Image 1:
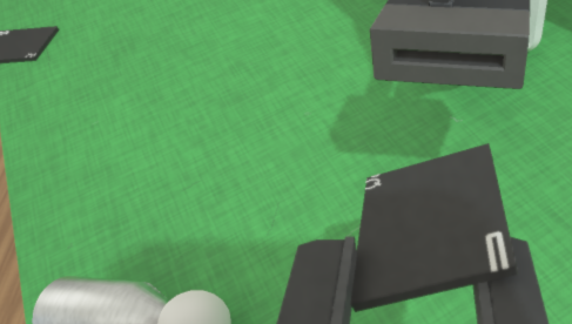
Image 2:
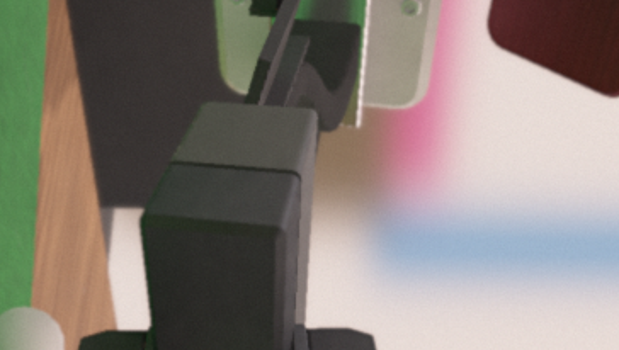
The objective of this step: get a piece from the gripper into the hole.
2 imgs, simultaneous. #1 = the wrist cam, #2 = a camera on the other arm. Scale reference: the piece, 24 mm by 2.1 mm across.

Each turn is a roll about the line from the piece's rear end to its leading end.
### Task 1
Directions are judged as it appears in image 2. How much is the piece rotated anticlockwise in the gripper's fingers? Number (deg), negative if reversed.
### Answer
-17
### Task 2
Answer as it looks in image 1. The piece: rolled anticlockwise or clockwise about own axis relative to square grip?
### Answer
Anticlockwise
